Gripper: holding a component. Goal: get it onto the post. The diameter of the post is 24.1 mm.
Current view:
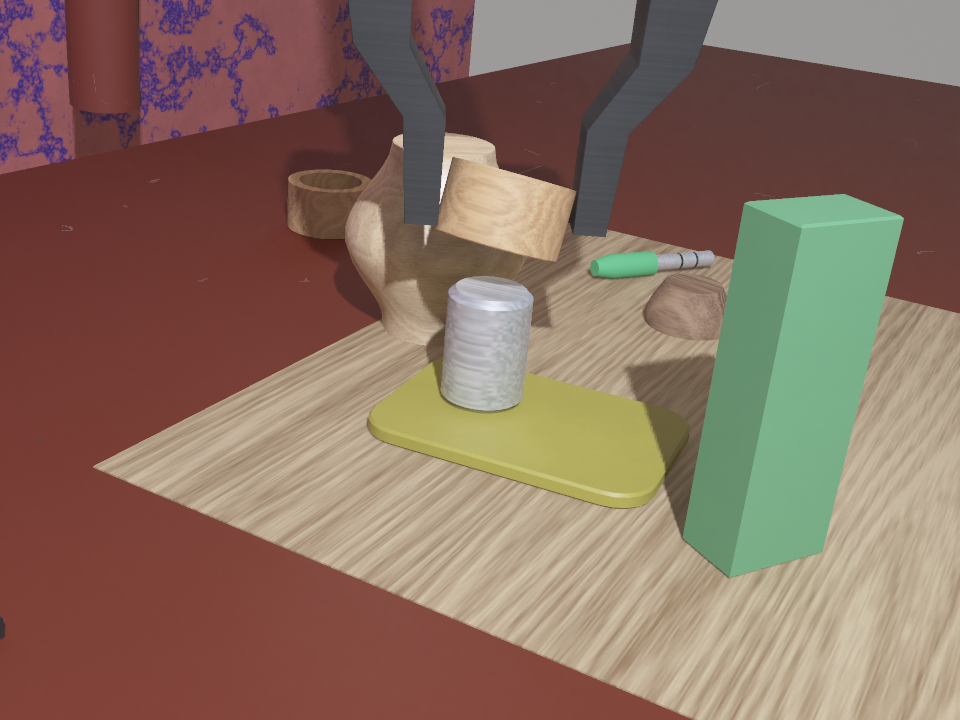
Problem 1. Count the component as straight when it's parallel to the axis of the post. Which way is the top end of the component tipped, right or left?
It's tipped right.

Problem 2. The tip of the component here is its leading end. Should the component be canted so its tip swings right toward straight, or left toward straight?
Right

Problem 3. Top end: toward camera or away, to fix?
toward

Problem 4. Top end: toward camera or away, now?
away

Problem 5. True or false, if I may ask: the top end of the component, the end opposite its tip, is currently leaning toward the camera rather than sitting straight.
False
